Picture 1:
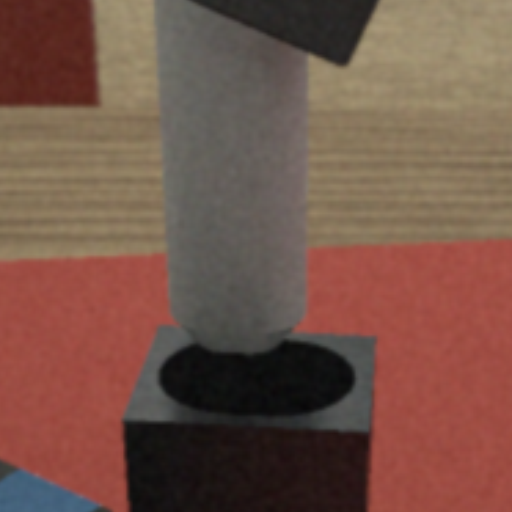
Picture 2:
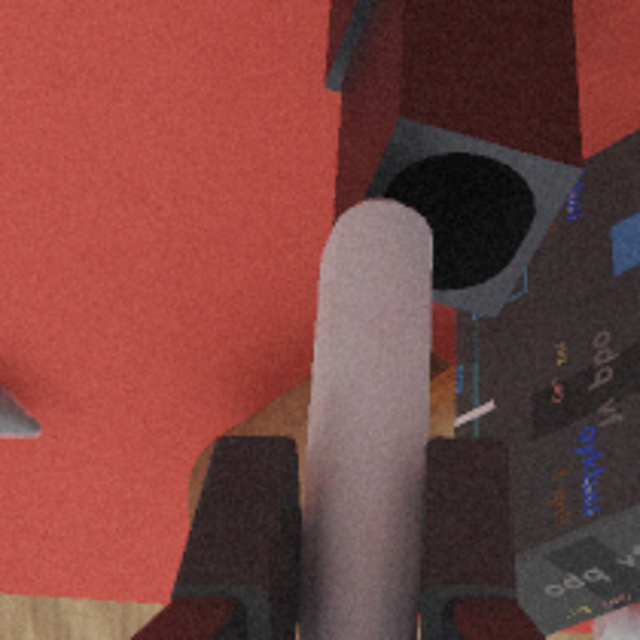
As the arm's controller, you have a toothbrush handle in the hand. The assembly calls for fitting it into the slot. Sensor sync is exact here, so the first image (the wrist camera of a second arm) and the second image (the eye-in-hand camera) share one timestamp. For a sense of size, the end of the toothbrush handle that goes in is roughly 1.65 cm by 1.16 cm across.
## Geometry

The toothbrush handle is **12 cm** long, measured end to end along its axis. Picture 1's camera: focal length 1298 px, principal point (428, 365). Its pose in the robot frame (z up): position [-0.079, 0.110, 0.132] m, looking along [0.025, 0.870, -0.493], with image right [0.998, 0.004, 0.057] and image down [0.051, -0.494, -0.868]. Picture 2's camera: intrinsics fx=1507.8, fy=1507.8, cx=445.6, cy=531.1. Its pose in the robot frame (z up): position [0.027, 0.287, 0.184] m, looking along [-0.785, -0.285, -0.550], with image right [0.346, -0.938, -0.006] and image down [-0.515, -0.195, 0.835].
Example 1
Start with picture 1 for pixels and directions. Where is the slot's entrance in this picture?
(257, 374)
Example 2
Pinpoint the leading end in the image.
(238, 338)
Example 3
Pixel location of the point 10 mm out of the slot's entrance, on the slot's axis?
(256, 298)
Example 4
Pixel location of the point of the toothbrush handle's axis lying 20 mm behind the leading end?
(235, 185)
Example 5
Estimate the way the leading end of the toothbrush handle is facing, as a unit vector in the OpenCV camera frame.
[-0.05, 0.87, 0.49]
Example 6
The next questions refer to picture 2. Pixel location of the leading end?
(377, 226)
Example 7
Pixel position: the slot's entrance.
(451, 224)
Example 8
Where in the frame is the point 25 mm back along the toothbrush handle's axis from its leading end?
(369, 391)
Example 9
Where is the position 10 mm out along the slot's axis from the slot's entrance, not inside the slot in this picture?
(450, 287)
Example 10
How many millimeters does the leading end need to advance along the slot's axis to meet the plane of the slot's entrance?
0 mm
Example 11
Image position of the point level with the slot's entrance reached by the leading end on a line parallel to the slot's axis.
(377, 225)
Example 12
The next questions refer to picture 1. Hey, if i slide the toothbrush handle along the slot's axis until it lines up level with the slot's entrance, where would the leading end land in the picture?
(238, 340)
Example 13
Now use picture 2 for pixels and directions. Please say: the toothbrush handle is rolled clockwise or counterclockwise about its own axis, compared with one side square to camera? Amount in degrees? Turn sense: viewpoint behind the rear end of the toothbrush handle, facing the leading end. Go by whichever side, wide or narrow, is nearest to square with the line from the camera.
16 degrees clockwise
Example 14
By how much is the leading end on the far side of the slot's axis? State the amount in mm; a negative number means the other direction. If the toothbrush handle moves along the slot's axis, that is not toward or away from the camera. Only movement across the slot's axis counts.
1
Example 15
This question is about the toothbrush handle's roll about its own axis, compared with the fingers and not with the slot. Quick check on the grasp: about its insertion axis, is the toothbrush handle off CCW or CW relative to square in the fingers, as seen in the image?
CW
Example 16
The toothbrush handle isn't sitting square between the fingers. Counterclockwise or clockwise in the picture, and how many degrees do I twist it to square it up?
Counterclockwise, 20°
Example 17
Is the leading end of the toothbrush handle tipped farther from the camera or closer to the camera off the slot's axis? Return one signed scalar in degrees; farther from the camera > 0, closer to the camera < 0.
0
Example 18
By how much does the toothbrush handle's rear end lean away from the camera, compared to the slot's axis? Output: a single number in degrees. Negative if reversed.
0
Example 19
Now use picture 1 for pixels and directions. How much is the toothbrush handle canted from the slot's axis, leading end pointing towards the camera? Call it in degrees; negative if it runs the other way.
0
